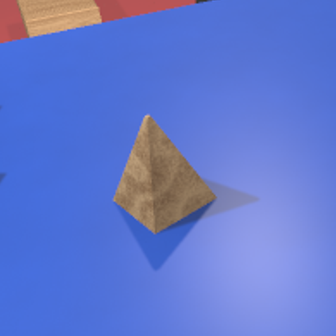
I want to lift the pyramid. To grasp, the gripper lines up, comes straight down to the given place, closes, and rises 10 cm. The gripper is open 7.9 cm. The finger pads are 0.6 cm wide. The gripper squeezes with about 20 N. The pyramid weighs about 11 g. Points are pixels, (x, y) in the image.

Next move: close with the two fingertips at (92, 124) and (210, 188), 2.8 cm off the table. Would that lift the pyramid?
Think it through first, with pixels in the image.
Way in: clear.
The fingers overlap it by 1.7 cm from their tips.
Width at the pads: 1.3 cm
Once gripped, the pads press on it about 20° from head-on.
Weight: about 11 g
Center of mass: (160, 178), 0.4 cm horizontally from the middle of where it's gripped
The pads can hold that.
Answer: Yes
